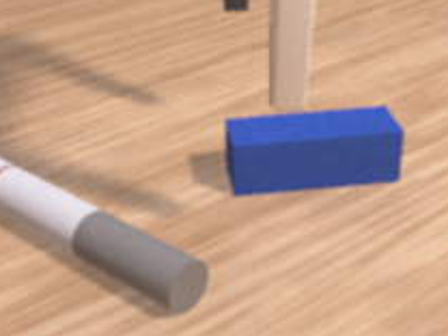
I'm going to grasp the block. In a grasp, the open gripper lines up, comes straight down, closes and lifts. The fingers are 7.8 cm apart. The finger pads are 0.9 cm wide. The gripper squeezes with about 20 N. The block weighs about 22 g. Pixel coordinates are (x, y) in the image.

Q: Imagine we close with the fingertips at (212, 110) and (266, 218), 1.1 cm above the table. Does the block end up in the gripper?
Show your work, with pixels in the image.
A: Way in: clear.
The fingers overlap it by 0.9 cm from their tips.
Width at the pads: 2.0 cm
Once gripped, the pads press on it head-on.
Weight: about 22 g
Center of mass: (311, 150), 2.7 cm horizontally from the middle of where it's gripped
The pads can hold that.
Answer: Yes
